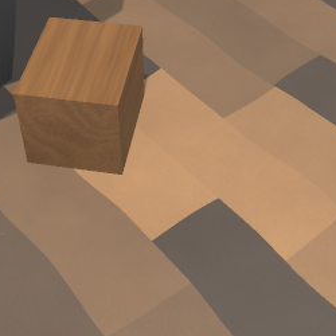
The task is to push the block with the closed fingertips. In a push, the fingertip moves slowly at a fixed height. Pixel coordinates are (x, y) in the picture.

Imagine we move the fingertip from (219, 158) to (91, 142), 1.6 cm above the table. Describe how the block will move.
It slides, and turns clockwise by about 30° (seen from above).
